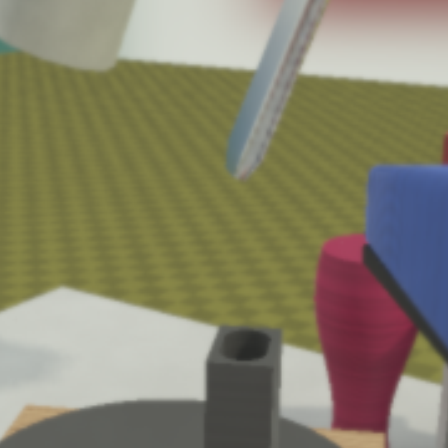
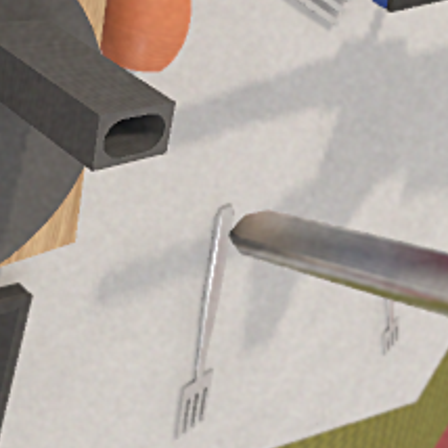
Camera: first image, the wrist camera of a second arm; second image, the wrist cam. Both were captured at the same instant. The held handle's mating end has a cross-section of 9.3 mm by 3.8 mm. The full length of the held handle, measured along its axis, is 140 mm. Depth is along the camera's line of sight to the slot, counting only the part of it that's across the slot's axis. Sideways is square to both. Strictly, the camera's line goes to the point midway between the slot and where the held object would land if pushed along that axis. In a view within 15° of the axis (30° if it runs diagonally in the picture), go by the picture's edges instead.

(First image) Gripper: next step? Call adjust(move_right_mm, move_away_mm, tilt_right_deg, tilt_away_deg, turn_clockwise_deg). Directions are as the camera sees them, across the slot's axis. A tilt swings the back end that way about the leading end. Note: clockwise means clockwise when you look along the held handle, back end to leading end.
adjust(2.1, -1.4, -21, 0, 28)

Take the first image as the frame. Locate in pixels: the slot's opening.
(245, 344)

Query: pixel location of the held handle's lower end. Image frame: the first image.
(235, 173)

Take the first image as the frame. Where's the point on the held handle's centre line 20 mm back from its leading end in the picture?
(285, 51)

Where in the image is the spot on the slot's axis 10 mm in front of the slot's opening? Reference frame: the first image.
(246, 288)

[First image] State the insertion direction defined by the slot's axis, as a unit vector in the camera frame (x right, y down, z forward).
[0.02, 0.92, 0.39]

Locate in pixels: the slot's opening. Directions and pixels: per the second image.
(135, 135)

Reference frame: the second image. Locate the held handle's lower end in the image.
(240, 227)

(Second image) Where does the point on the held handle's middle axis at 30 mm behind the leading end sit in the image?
(390, 268)

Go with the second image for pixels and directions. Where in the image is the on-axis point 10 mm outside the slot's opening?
(172, 161)

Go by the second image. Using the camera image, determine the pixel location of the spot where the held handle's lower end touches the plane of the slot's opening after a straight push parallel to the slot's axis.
(128, 148)

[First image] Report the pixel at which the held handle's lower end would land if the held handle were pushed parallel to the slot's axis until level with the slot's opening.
(232, 341)
